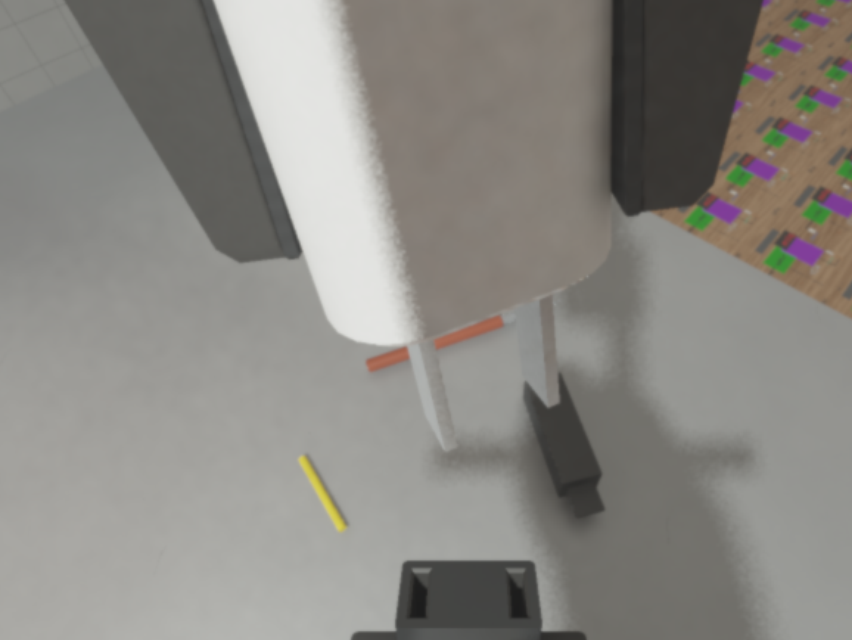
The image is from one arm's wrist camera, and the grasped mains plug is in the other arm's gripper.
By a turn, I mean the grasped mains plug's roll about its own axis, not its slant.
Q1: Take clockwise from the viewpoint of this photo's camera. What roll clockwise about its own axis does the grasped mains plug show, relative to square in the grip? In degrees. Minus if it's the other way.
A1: -23
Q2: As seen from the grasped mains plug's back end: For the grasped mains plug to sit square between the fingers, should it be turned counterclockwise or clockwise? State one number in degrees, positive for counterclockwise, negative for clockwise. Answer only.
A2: -23
